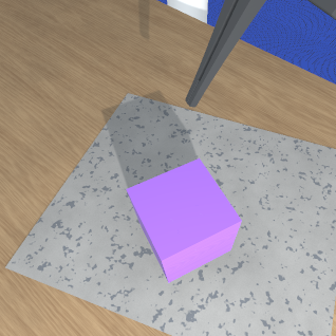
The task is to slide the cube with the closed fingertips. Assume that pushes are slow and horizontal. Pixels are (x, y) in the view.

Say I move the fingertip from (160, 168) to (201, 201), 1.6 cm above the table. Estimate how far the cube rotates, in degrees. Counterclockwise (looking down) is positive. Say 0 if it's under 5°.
-19

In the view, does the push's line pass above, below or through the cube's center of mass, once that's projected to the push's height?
Above it

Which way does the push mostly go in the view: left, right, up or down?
right
